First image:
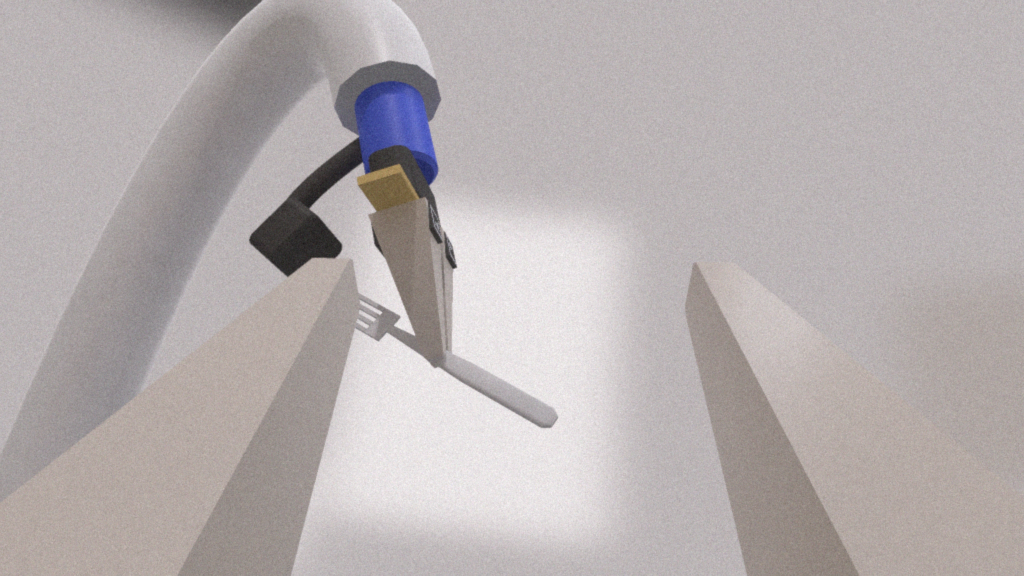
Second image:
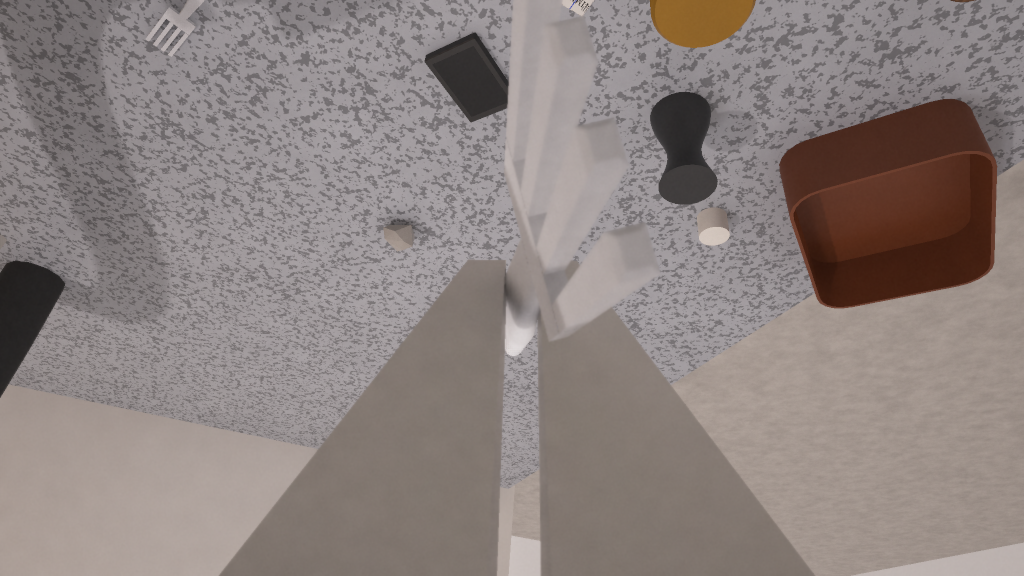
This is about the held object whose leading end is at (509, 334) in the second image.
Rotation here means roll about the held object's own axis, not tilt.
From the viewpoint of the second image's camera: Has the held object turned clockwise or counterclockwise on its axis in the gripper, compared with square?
Counterclockwise
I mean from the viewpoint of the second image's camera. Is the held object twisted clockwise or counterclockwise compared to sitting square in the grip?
Counterclockwise
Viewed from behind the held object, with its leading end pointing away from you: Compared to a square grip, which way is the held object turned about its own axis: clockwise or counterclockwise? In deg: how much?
Counterclockwise, 15.3 degrees
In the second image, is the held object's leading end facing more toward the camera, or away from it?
Away
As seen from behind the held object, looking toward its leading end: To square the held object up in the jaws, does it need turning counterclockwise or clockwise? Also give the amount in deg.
Clockwise, 15.3 degrees
